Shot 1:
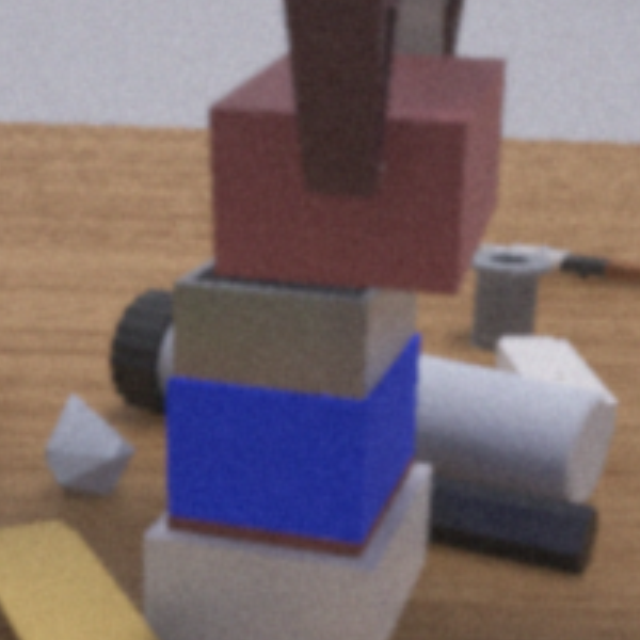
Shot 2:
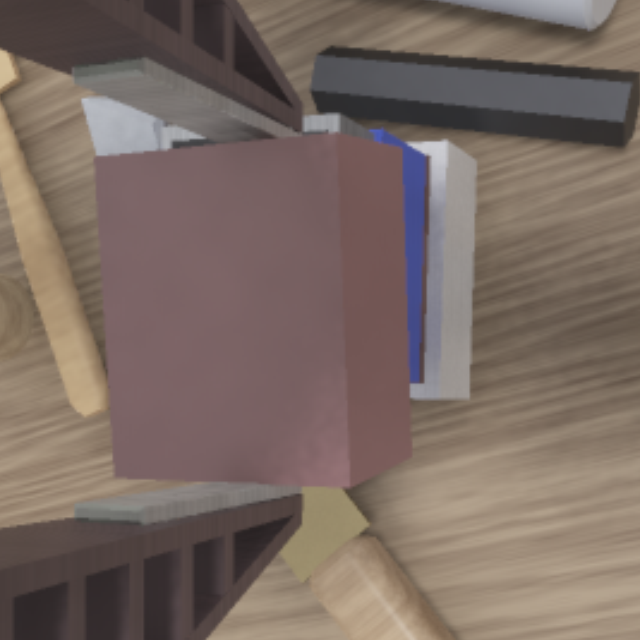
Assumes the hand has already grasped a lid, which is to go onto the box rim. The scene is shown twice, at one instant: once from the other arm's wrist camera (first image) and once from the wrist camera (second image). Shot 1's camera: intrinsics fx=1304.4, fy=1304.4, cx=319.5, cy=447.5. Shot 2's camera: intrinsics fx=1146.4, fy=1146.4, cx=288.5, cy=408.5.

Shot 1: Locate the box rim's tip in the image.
(305, 264)
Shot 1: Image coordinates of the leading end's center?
(366, 238)
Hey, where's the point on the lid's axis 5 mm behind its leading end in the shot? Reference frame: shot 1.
(366, 206)
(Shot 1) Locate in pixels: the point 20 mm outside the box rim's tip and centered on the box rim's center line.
(309, 139)
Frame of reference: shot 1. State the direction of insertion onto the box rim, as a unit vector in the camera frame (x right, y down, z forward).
[-0.03, 0.93, 0.36]
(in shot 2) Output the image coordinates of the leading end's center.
(295, 308)
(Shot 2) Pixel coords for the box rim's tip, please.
(244, 246)
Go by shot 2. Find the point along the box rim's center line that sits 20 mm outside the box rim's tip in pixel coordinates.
(179, 230)
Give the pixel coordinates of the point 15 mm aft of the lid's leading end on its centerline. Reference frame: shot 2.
(248, 313)
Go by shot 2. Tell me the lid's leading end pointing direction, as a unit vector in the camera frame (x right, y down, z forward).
[0.42, -0.13, 0.90]
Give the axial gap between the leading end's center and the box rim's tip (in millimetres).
7.4
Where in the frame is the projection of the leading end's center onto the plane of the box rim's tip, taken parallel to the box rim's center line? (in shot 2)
(315, 311)
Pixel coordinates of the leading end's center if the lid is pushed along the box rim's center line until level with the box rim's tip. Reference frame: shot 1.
(364, 285)
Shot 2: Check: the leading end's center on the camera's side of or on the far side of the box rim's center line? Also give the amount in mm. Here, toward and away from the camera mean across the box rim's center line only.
13.9 mm to the camera's side
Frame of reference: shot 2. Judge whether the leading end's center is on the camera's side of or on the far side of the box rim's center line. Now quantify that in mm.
13.9 mm to the camera's side
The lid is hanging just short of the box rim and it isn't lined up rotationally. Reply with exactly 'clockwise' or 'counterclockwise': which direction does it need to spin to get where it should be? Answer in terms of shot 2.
clockwise
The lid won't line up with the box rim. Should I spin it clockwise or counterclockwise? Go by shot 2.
Spin it 2° clockwise.
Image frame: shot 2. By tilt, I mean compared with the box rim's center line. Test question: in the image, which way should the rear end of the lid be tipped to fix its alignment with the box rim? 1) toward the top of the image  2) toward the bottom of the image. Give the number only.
1
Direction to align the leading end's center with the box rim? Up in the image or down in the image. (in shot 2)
up
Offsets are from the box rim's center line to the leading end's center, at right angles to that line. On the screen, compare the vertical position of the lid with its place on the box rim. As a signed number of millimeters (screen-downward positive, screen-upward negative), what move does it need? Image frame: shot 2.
-7.4 mm
